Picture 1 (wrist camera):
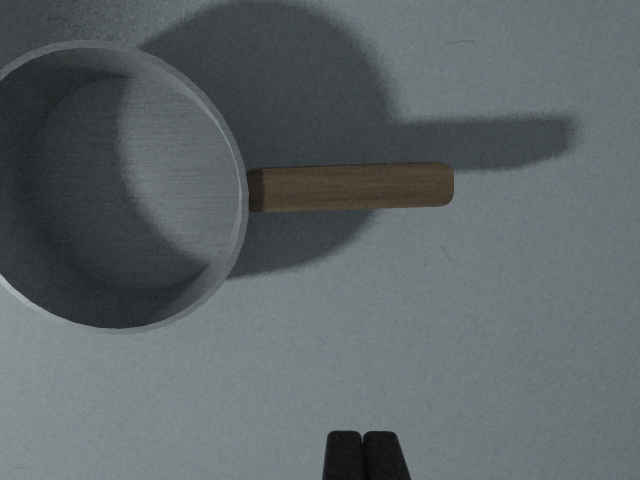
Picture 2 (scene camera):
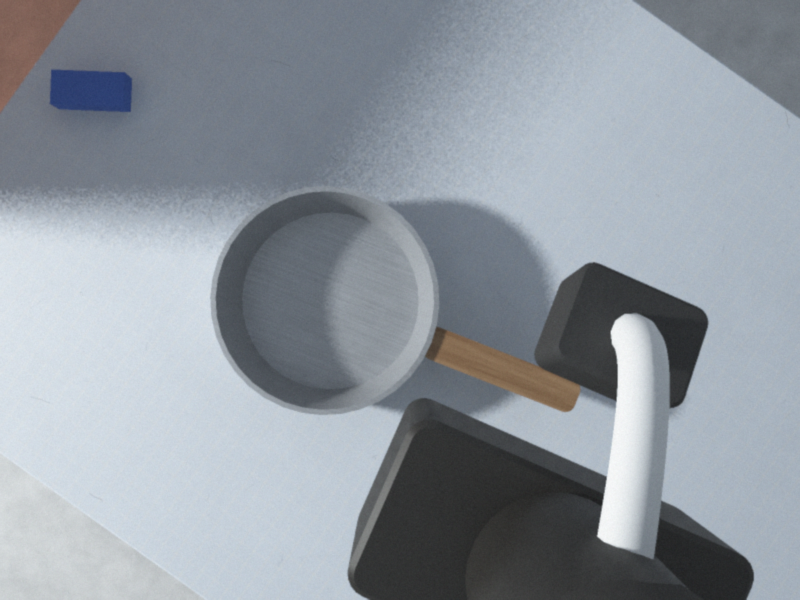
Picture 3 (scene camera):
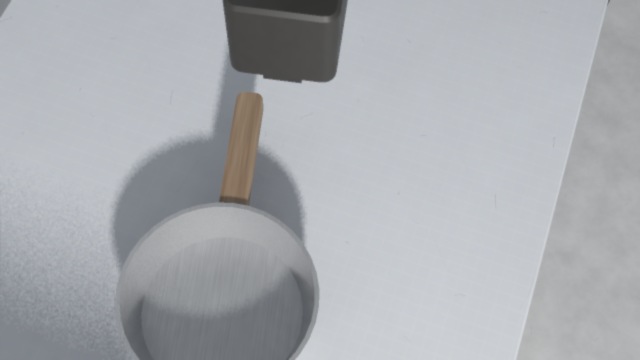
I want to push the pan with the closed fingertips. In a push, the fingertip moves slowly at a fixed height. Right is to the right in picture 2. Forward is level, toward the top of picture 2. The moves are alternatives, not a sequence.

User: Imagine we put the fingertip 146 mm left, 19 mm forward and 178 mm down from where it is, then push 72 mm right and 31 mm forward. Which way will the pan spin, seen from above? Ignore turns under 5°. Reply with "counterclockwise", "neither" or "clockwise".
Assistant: counterclockwise

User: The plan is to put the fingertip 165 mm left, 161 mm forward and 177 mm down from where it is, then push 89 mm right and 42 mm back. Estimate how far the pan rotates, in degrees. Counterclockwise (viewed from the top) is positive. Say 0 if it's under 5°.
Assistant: -36

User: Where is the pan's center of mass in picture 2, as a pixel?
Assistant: (338, 304)

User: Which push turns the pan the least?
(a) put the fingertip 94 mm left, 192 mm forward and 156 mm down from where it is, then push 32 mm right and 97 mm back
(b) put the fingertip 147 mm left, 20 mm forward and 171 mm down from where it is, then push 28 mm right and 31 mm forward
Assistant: (b)

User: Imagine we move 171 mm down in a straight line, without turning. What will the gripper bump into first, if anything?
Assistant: Nothing

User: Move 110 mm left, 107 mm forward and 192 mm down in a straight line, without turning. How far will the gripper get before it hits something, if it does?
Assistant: About 230 mm

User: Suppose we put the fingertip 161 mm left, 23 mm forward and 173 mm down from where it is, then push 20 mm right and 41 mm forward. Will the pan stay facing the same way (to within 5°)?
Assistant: No

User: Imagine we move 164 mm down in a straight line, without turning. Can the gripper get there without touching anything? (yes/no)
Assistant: yes
